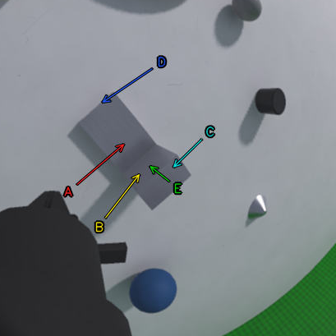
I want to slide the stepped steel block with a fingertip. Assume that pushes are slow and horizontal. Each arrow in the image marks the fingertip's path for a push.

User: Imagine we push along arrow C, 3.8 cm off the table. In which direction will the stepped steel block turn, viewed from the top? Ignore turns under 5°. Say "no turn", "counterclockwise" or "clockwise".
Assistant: clockwise
